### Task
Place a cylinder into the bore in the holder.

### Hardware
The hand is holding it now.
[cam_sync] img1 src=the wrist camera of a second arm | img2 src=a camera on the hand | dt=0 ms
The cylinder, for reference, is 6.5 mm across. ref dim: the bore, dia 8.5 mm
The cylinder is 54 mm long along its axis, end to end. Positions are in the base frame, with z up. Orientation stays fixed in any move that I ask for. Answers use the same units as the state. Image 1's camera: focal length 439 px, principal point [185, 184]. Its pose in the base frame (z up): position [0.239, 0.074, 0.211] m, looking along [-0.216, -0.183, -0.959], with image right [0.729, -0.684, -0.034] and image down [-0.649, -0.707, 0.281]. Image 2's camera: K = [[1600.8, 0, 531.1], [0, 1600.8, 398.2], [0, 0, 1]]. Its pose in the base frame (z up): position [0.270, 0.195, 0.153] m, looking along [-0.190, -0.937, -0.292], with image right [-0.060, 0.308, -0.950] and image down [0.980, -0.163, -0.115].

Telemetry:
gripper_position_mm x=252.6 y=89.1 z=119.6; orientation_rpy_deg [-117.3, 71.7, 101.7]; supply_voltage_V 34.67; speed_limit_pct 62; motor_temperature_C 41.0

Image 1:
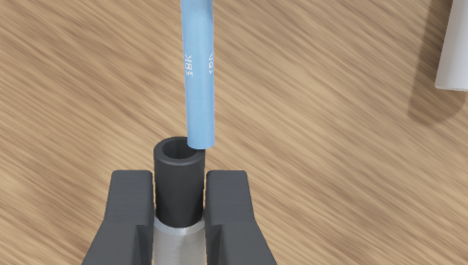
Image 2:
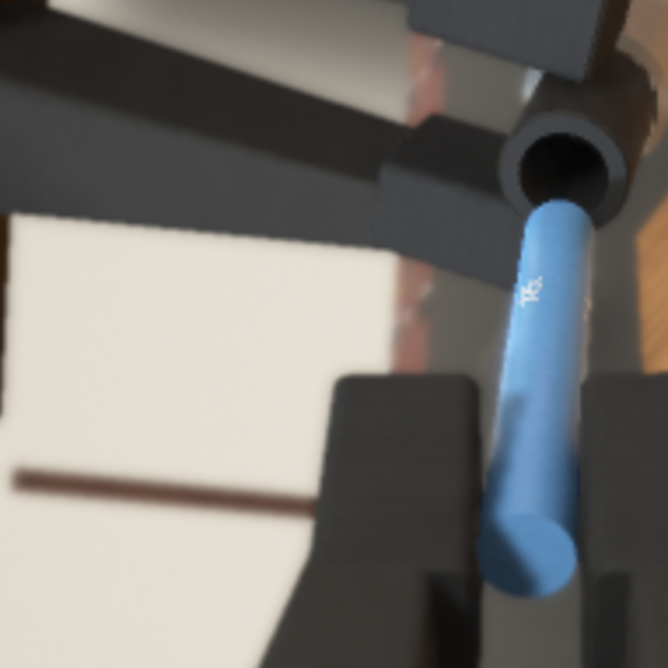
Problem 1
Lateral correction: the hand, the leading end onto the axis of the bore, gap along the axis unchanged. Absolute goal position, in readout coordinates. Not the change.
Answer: x=248.7 y=92.3 z=120.7
